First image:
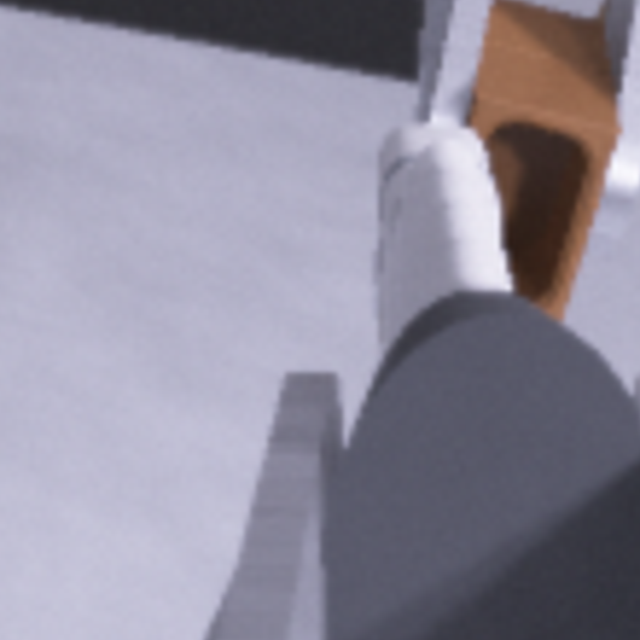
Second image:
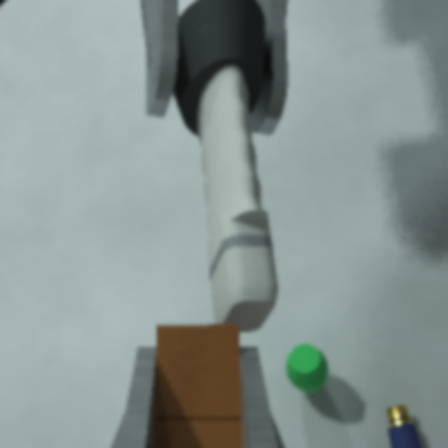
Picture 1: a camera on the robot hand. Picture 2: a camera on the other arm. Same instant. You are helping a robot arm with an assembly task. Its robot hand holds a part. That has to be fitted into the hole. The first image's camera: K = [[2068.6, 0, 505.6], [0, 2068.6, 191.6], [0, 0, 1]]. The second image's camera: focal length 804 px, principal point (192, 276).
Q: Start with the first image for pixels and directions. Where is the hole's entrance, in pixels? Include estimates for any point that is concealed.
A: (517, 219)
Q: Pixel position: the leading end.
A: (426, 206)
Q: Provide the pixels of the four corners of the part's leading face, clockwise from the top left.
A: (386, 126), (475, 130), (464, 282), (377, 280)
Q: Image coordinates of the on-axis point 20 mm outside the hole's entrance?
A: (519, 290)
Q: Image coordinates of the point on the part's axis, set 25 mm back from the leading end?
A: (441, 295)
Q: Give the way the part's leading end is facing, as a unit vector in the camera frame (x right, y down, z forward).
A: [-0.10, -0.35, 0.93]
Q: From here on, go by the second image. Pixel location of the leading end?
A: (246, 317)
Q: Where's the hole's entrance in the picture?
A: (197, 348)
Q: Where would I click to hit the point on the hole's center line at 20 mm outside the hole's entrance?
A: (197, 269)
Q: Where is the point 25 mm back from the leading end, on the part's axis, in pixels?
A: (235, 221)
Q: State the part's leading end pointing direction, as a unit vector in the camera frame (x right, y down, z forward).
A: [0.08, 0.90, -0.43]
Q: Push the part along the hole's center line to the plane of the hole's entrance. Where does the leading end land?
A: (247, 345)
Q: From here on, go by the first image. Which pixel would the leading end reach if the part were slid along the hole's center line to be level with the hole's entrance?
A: (428, 183)
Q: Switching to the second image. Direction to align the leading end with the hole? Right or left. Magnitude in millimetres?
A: 11.2 mm left
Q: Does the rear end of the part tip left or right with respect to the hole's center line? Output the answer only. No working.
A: Left
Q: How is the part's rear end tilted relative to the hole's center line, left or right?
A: Left
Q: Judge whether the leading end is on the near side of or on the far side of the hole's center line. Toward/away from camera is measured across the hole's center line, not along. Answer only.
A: Near side
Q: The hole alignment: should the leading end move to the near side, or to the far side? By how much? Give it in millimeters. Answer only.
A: 1.3 mm to the far side
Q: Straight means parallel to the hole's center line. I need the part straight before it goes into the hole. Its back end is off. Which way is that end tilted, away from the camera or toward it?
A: Toward the camera.
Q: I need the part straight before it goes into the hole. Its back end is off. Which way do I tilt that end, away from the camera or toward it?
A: Away from the camera.
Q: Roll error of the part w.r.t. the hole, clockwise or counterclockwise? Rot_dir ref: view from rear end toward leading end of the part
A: Counterclockwise
